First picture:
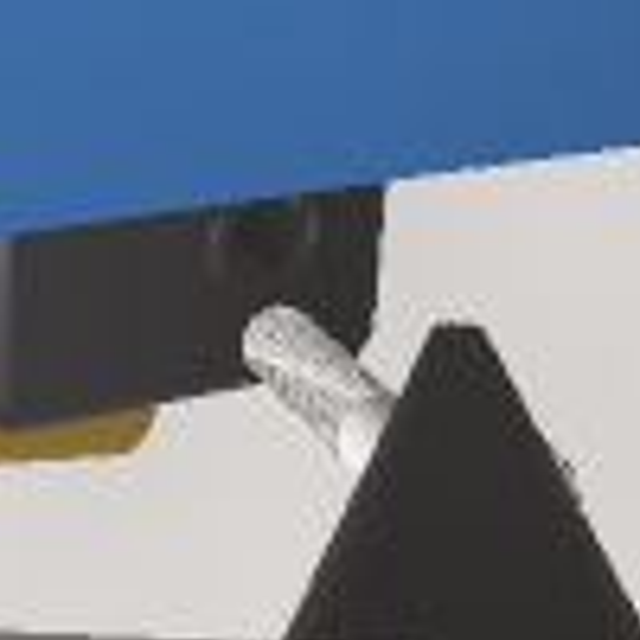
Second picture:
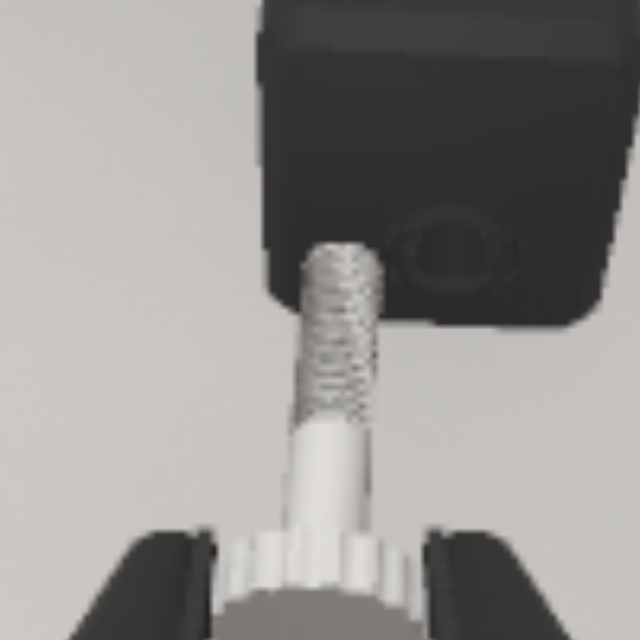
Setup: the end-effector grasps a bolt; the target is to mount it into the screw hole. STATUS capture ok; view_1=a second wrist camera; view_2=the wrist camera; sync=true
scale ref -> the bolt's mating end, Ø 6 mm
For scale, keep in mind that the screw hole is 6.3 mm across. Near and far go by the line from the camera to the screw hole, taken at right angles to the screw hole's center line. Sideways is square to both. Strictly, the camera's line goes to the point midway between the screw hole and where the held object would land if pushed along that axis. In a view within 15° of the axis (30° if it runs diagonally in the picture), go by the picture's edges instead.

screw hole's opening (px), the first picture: (274, 235)
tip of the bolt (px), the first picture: (274, 337)
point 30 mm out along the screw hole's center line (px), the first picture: (488, 411)
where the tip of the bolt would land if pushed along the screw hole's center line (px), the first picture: (268, 332)
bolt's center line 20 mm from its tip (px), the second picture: (327, 490)
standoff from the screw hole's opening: 0.11 cm
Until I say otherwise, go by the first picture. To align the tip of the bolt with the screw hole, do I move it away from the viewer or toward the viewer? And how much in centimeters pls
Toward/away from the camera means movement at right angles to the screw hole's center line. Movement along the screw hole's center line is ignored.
0.57 cm toward
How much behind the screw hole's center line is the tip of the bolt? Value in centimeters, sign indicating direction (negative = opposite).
0.57
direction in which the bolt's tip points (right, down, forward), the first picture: [-0.52, -0.35, 0.78]
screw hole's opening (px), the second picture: (452, 261)
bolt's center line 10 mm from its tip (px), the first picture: (334, 394)
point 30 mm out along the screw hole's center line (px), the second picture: (445, 617)
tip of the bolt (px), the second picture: (342, 266)
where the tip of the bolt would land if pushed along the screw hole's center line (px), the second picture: (343, 255)
